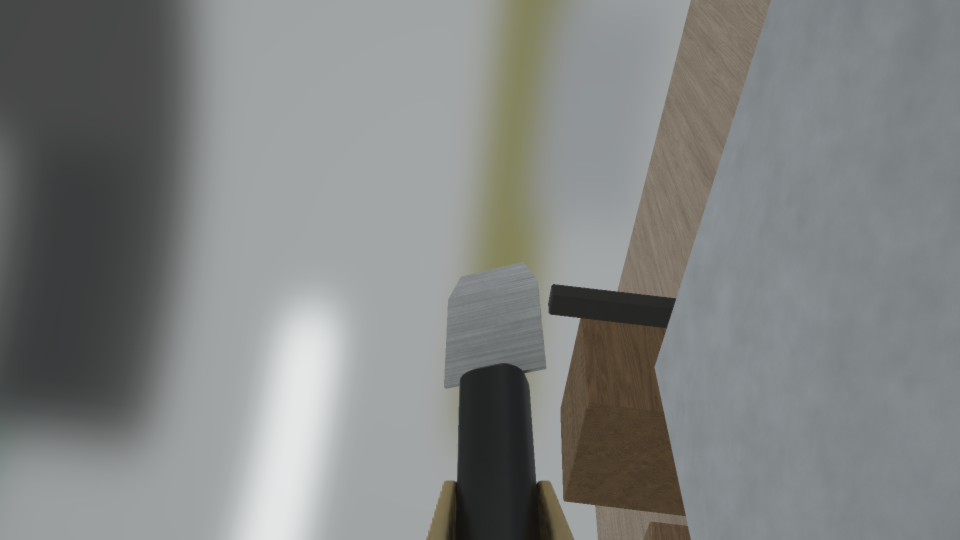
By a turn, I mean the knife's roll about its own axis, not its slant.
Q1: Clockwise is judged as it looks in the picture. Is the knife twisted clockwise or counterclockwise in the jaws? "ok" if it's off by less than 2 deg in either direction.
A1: counterclockwise
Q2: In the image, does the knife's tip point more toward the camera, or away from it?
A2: away
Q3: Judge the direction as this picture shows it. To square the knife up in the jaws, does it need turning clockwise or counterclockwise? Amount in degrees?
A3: 18 deg clockwise
